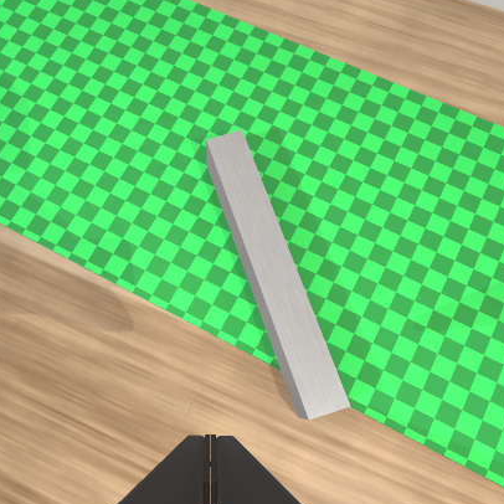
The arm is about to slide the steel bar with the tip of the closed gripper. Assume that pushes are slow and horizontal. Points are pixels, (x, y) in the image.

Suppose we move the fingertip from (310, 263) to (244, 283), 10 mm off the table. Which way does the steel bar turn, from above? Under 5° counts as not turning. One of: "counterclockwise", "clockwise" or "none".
clockwise
